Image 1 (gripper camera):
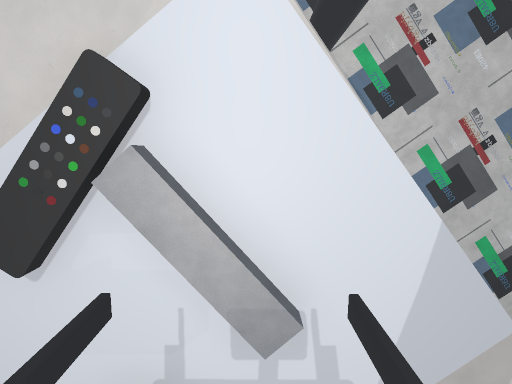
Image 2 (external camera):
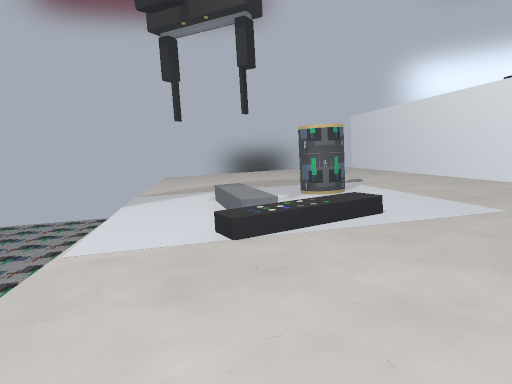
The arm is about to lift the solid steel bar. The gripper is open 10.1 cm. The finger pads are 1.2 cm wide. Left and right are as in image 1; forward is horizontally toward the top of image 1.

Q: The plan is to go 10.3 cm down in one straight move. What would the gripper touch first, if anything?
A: The solid steel bar
